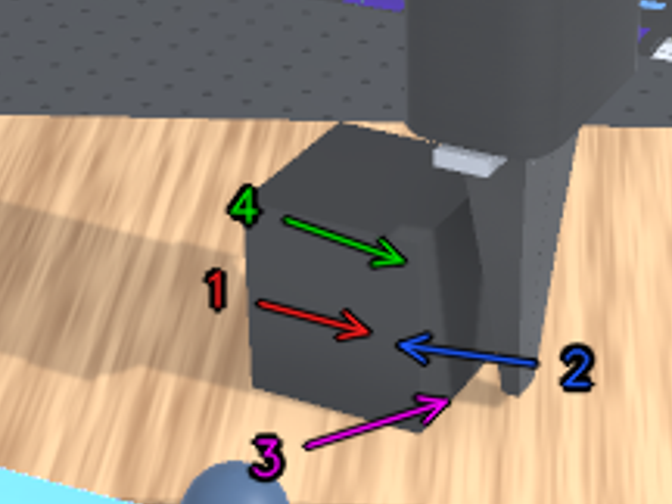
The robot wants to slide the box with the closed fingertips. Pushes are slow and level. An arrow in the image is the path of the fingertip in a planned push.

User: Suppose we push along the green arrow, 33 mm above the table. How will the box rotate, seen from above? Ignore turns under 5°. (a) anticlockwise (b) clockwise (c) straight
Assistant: b
